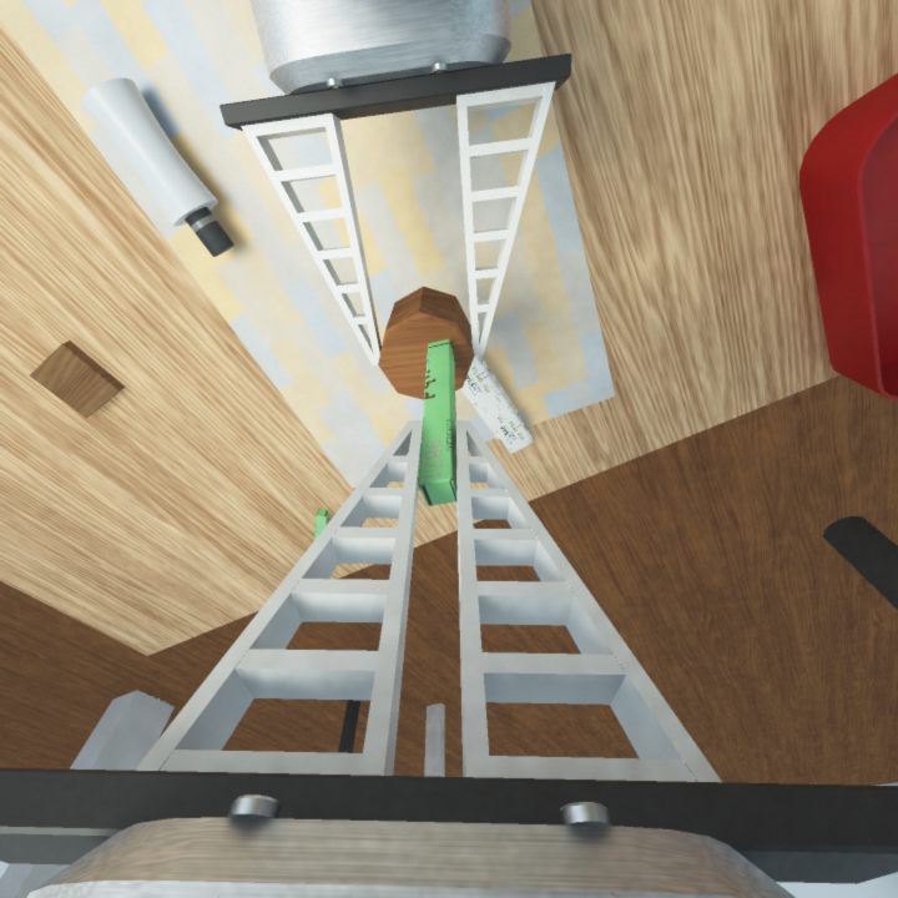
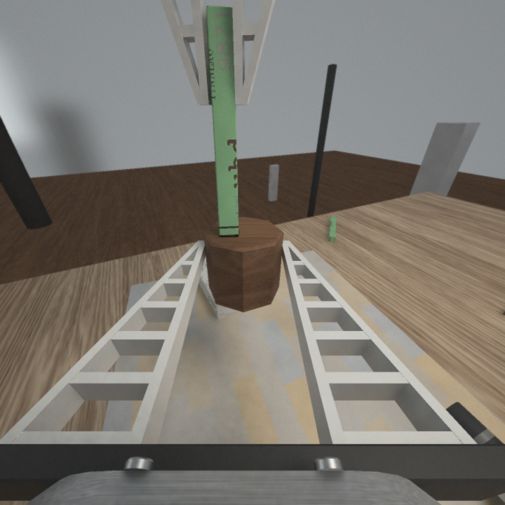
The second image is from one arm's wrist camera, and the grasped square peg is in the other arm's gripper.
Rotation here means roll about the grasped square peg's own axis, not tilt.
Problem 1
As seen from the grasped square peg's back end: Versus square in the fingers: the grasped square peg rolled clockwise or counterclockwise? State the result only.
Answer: Counterclockwise
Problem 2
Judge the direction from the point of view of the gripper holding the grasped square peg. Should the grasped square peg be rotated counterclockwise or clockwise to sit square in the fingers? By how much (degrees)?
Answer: Clockwise, 14 deg
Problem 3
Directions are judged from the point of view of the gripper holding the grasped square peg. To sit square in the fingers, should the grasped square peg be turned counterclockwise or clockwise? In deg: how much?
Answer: Clockwise, 14 deg
